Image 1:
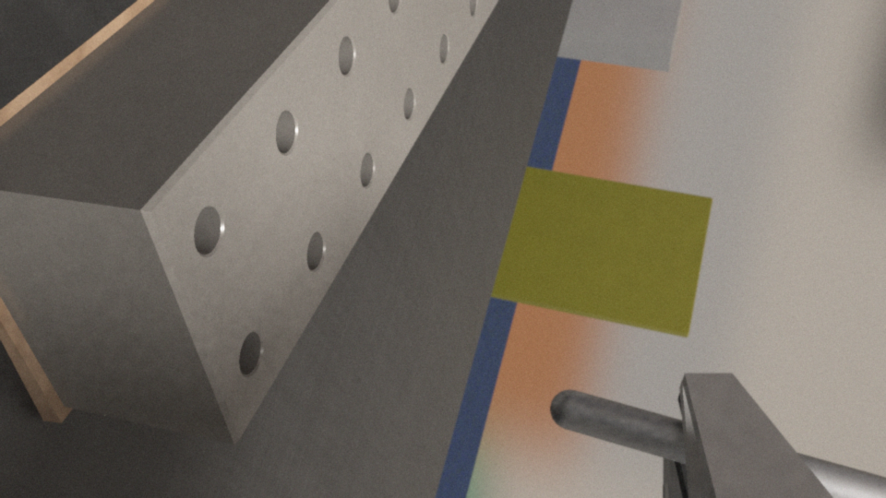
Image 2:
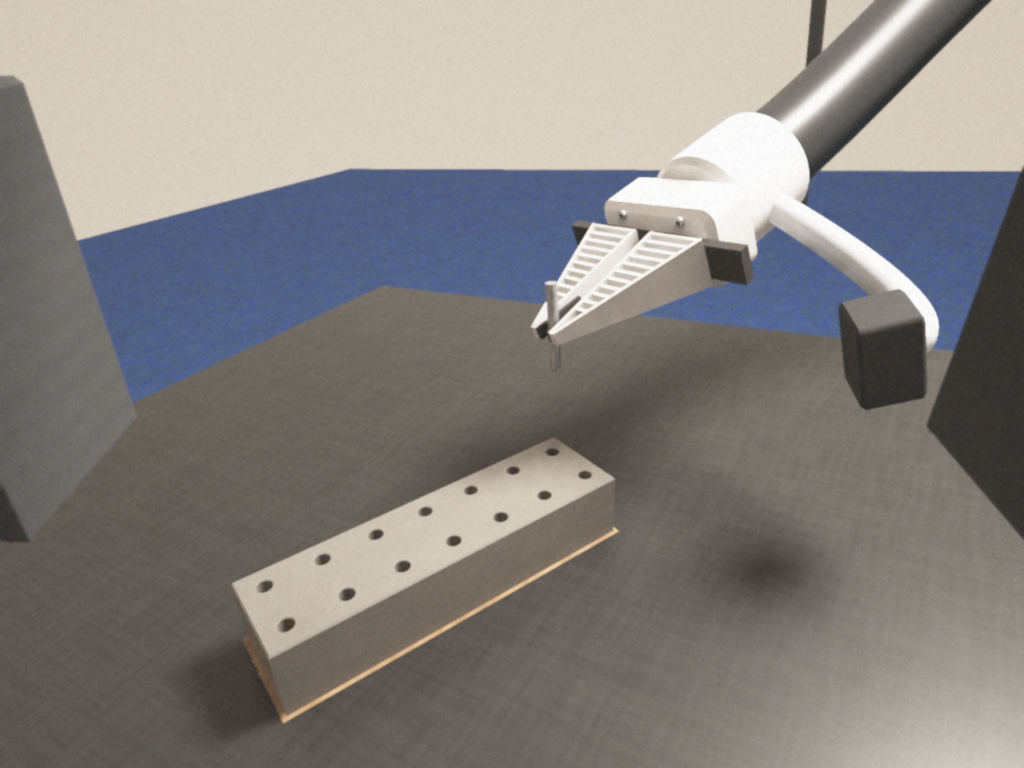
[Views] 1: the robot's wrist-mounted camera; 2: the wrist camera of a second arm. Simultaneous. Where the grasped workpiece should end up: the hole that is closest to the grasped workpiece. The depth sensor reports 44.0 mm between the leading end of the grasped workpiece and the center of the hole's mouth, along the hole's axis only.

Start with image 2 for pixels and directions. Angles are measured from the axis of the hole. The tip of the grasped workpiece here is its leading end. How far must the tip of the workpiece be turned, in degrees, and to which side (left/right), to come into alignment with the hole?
2 degrees, left
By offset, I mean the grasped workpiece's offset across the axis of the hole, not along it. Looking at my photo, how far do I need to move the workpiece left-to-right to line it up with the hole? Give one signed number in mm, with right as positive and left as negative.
-2.1 mm
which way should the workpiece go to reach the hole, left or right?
left
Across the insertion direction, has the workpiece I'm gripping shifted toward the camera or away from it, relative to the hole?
It has shifted toward the camera.
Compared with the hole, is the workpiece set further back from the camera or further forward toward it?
Further forward
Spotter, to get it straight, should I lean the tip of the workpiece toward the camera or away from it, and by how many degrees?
Away from the camera, 6°
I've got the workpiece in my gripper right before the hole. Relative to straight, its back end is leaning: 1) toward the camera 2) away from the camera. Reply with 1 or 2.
2
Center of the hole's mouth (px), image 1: (251,353)
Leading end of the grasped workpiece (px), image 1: (551,404)
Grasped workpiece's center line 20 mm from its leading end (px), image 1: (711,449)
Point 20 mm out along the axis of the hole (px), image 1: (380,377)
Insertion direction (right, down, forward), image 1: [-0.95, -0.13, 0.29]
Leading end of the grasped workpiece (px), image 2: (555,370)
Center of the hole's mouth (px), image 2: (552,451)
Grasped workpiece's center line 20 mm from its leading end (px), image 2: (553,327)
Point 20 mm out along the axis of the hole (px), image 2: (551,415)
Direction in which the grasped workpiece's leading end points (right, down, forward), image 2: [0.08, 0.92, 0.40]
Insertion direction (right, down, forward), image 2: [0.04, 0.87, 0.49]
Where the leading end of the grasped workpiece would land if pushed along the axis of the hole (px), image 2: (556,453)
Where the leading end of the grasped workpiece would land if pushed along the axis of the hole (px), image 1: (245,347)
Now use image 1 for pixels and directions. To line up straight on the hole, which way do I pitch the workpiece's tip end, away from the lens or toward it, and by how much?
Away from the lens, 3°
